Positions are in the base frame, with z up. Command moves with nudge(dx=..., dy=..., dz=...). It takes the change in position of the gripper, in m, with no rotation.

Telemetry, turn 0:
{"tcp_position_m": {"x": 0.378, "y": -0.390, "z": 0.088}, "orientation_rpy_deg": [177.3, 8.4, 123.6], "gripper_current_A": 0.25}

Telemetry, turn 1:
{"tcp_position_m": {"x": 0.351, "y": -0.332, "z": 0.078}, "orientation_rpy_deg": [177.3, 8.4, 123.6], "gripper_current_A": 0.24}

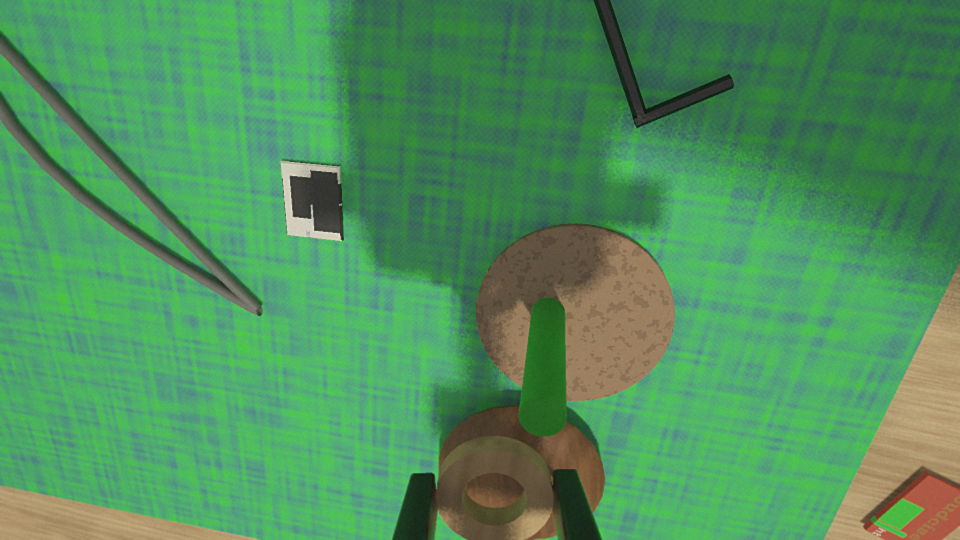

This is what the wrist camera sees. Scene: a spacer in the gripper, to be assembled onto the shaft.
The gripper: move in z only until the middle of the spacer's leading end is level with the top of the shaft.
nudge(dx=0.000, dy=0.000, dz=-0.014)
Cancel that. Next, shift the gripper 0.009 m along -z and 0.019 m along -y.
nudge(dx=0.000, dy=-0.019, dz=-0.009)
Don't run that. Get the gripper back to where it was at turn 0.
nudge(dx=0.027, dy=-0.058, dz=0.010)
